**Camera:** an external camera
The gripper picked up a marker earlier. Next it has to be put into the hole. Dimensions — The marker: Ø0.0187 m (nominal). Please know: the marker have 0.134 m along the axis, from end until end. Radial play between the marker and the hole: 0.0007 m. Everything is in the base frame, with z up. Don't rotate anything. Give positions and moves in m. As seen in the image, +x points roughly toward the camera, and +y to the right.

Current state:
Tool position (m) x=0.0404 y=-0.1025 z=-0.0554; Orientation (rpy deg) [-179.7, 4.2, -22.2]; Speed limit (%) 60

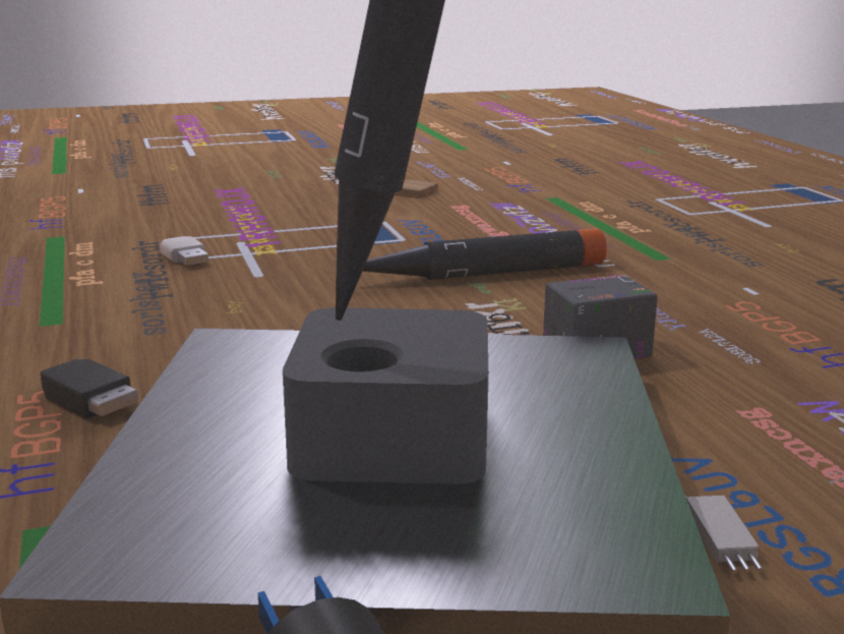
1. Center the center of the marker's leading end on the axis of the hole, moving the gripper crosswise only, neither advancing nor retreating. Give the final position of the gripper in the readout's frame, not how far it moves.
x=0.0403 y=-0.0960 z=-0.0554
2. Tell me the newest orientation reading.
[-179.7, 4.2, -22.2]
